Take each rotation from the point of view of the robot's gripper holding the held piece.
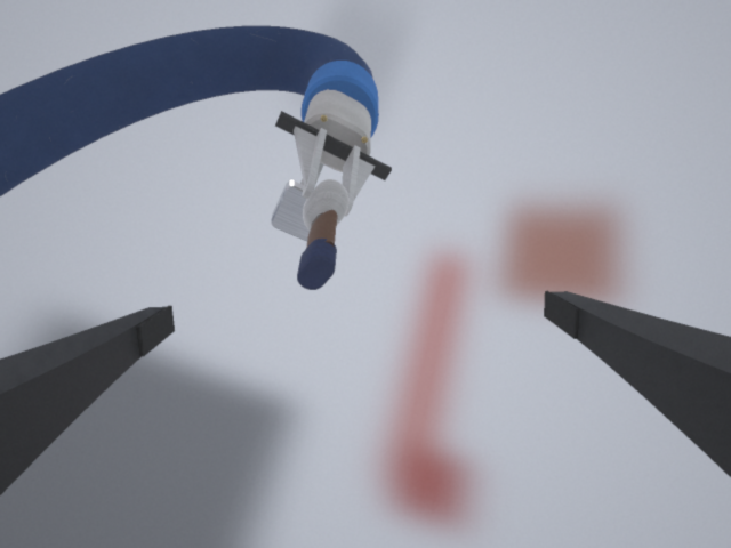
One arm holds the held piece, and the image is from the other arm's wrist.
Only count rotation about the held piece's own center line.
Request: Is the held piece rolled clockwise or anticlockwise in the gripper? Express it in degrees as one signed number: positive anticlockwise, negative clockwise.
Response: 8.6
